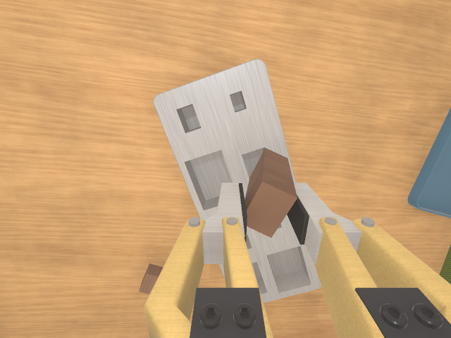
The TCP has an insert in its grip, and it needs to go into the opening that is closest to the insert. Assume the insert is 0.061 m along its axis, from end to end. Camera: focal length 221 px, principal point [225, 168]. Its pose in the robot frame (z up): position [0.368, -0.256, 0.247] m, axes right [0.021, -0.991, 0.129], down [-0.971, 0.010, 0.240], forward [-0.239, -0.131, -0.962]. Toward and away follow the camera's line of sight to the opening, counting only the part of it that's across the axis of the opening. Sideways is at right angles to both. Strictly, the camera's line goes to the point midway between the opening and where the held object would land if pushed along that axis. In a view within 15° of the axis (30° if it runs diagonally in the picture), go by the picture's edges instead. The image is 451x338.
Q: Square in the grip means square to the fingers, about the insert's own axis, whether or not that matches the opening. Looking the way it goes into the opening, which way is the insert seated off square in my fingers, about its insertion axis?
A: Clockwise
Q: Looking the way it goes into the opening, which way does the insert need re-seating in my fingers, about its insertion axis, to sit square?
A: Counterclockwise
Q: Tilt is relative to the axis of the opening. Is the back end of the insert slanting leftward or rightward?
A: It slants leftward.
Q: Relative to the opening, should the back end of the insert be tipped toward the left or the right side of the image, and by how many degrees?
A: Toward the right side, 11 degrees
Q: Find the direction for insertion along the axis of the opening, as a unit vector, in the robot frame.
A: [0.05, -0.13, -0.99]
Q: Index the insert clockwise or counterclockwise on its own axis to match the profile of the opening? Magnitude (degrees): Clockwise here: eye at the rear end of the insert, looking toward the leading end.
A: Counterclockwise, 42 degrees
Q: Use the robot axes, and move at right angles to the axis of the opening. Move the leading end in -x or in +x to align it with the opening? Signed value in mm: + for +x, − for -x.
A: -3.2
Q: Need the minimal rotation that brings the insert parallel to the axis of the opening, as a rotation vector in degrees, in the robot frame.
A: [11, 4, 0]
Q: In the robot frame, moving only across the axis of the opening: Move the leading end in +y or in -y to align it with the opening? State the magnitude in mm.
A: +y, 5.4 mm
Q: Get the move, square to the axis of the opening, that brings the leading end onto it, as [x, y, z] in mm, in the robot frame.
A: [-3.2, 5.4, -0.8]
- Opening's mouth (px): [258, 166]
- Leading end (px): [268, 168]
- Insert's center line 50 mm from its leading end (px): [267, 200]
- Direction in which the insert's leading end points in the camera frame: [0.19, -0.35, 0.92]
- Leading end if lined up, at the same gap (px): [260, 172]
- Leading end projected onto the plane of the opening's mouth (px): [265, 163]
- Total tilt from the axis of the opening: 12 degrees
